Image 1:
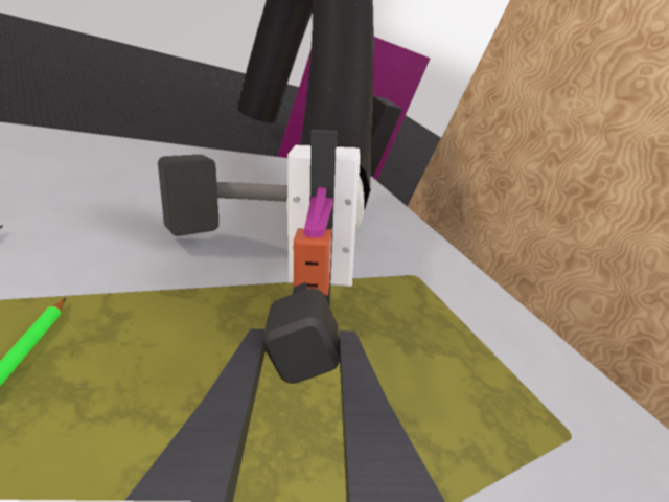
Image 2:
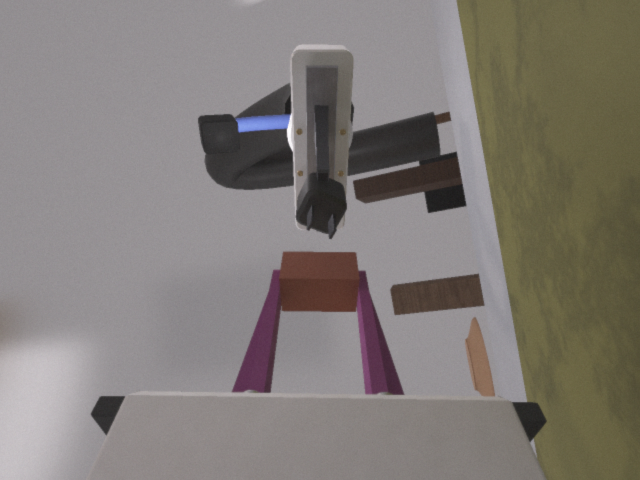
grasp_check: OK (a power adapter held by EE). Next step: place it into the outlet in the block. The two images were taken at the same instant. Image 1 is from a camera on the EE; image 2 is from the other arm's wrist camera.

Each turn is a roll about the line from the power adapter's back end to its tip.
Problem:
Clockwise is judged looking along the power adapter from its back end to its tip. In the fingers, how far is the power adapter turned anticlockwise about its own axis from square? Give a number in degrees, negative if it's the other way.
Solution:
24
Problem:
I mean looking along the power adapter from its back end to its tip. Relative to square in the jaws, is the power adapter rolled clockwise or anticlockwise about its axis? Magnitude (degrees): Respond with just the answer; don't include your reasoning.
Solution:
24° anticlockwise
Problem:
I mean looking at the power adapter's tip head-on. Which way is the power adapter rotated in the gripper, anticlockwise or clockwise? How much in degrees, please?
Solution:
24° clockwise
